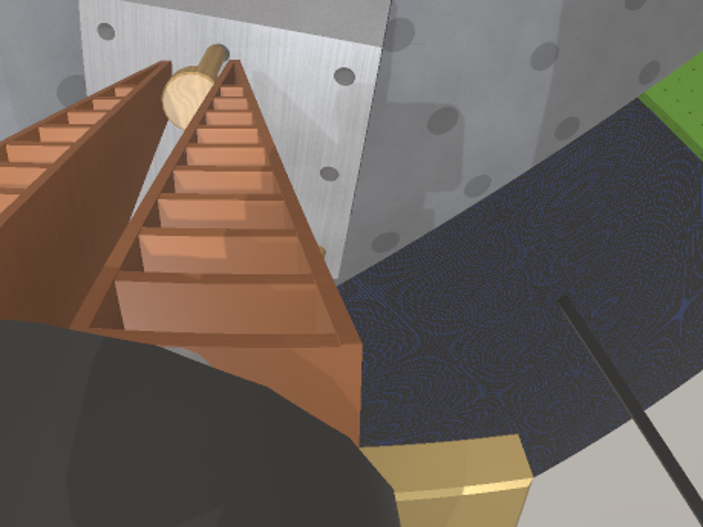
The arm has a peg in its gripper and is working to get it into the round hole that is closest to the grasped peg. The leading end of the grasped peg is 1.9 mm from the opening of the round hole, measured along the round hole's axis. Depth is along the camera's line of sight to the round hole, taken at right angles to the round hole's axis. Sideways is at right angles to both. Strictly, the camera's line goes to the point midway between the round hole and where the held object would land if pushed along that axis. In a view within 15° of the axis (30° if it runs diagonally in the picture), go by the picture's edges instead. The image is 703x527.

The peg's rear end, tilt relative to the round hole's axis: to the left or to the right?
right
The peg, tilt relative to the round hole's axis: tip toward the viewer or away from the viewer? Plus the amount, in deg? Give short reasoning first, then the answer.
If it were straight, the peg would be seen about 35° from end-on
It's seen about 18° from end-on
Its rear end leans 35 - 18 = 17° toward the viewer, so its tip points away from the viewer
Final answer: 17° away
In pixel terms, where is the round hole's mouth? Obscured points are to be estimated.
(219, 53)
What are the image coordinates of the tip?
(215, 54)
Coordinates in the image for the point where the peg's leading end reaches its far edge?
(210, 62)
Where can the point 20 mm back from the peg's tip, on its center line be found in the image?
(204, 76)
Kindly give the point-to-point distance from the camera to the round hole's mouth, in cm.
18.4 cm
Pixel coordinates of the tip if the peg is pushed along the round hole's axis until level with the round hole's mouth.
(217, 51)
